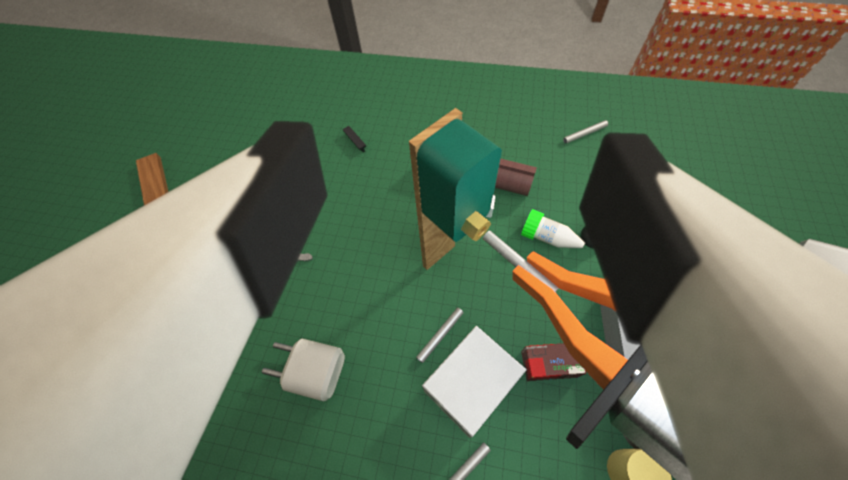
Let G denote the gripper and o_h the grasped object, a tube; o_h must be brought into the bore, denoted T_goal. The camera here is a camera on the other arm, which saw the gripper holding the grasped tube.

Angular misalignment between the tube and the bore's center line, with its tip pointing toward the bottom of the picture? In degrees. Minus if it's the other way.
0

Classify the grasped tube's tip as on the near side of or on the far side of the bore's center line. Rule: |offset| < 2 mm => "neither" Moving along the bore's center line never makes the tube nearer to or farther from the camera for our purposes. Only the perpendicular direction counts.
neither

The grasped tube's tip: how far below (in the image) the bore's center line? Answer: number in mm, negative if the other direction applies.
-0.1

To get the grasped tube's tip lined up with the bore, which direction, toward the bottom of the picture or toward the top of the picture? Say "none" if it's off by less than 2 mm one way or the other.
none

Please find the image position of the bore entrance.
[482, 231]

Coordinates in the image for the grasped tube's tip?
[486, 235]

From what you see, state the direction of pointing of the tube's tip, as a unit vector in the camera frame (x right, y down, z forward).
[-0.67, -0.63, 0.38]

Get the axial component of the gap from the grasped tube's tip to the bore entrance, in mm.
3.6

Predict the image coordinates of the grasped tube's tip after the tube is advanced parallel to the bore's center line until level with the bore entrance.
[482, 231]

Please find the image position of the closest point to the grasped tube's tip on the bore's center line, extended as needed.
[486, 235]

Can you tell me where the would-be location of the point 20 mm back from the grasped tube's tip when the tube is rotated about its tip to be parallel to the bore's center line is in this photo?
[512, 257]
